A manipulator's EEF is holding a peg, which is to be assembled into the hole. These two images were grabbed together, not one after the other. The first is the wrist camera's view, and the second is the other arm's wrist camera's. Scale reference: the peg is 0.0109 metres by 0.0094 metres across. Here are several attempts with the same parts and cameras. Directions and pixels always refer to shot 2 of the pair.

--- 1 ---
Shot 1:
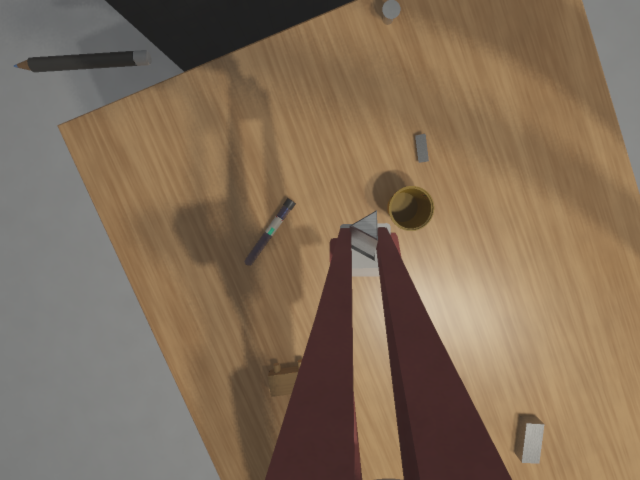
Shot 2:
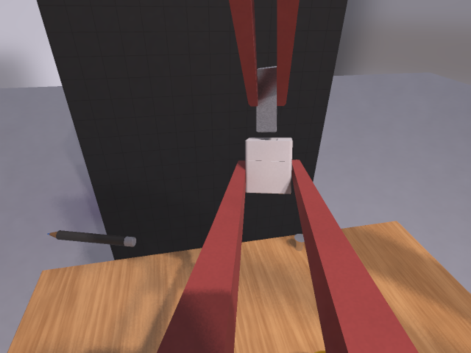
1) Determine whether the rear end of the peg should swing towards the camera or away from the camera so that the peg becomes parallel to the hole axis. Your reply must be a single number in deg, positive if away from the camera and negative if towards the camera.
0
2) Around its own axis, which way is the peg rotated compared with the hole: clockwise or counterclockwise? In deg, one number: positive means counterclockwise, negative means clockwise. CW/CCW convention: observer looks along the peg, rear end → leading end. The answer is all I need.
0
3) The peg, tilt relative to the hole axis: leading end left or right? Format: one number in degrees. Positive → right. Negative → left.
0
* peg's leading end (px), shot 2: (269, 132)

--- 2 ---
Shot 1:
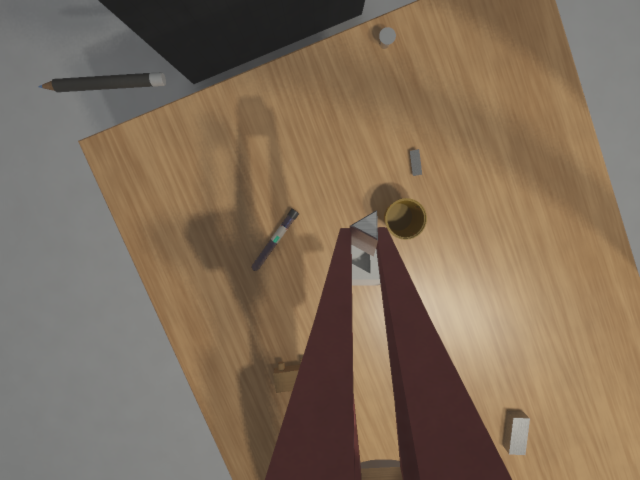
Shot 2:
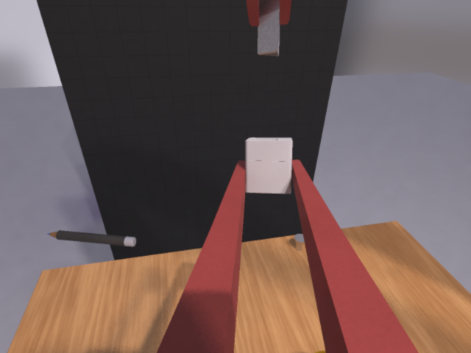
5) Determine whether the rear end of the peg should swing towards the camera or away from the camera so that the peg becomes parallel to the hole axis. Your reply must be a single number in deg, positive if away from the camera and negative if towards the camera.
0
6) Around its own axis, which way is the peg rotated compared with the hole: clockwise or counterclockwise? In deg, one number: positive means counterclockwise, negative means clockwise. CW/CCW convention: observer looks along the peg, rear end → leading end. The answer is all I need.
0
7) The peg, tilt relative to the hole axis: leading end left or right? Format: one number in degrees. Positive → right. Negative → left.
0
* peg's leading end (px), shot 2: (271, 54)

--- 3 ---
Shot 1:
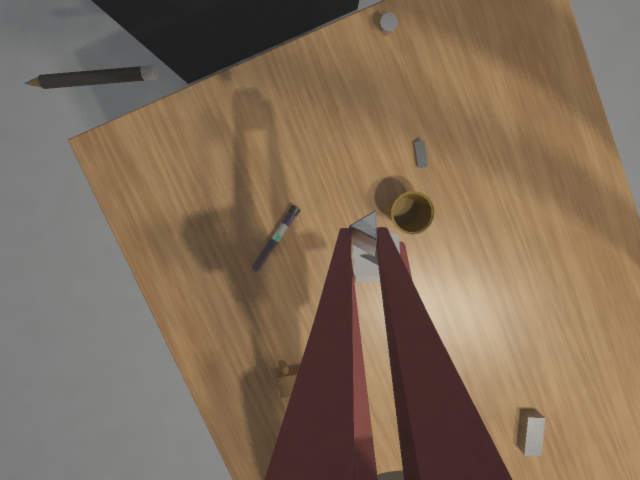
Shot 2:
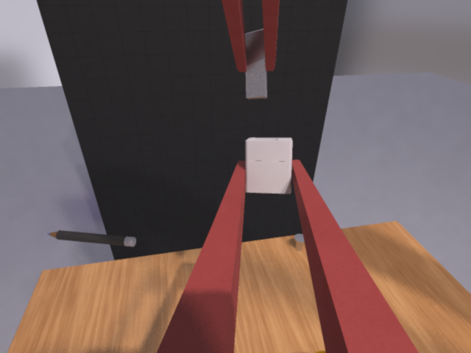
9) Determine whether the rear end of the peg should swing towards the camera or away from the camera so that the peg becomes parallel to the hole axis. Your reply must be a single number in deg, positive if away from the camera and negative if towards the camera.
0
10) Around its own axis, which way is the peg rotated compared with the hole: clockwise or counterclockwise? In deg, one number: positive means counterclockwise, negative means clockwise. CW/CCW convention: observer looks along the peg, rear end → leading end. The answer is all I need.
-1
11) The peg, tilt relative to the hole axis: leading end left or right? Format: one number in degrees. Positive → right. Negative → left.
1
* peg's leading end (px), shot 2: (259, 98)

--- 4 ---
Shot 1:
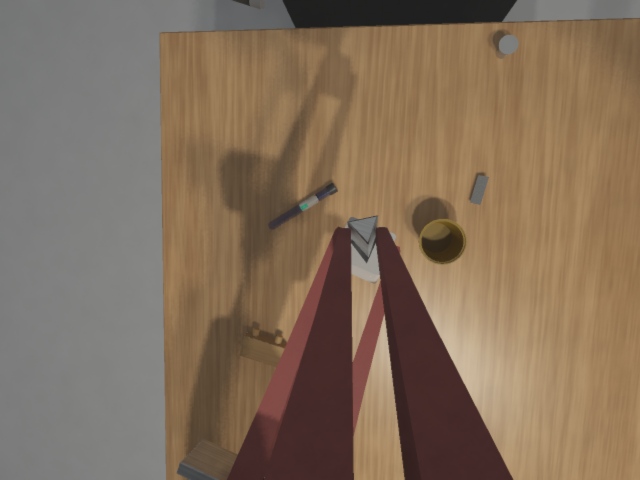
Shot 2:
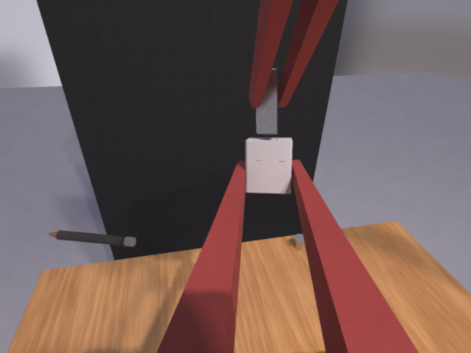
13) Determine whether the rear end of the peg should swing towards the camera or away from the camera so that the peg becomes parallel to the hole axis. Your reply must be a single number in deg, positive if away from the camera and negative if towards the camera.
4
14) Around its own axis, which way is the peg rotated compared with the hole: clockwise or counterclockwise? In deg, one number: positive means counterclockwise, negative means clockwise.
5
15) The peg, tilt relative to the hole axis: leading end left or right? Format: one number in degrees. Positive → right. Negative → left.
1
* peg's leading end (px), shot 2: (269, 133)

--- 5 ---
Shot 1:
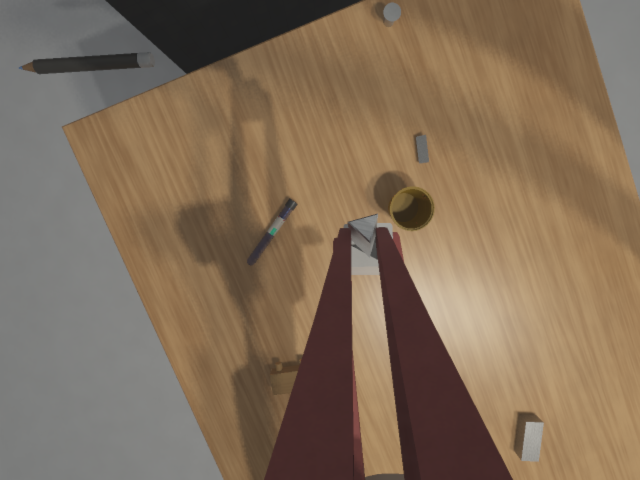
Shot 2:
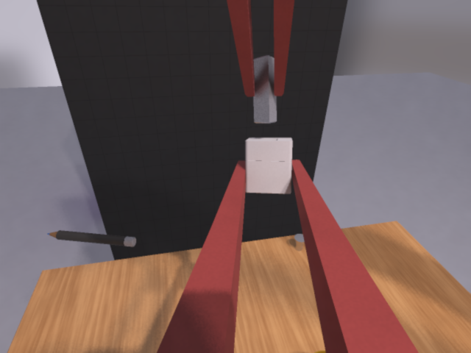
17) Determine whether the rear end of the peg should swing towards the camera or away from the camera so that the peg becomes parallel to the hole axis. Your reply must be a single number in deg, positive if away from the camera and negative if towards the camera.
1
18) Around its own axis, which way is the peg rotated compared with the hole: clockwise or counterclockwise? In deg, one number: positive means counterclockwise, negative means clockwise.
-16
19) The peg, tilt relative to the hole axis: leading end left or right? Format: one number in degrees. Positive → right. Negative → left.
2
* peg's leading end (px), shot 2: (266, 122)

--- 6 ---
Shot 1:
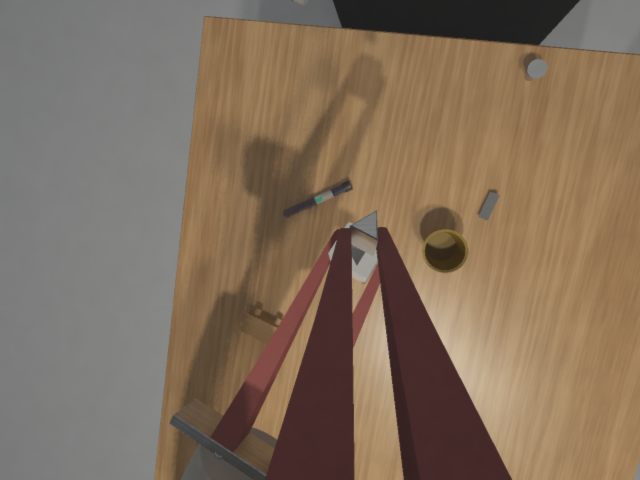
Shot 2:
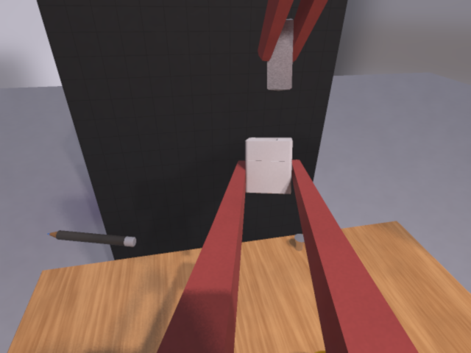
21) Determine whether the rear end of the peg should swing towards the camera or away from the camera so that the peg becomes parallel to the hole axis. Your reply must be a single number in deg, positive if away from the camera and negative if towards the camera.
0
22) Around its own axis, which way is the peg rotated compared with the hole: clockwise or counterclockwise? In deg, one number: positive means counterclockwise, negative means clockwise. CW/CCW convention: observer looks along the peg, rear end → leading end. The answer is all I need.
33
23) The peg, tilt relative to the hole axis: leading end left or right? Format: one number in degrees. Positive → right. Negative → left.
0
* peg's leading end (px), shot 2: (278, 89)
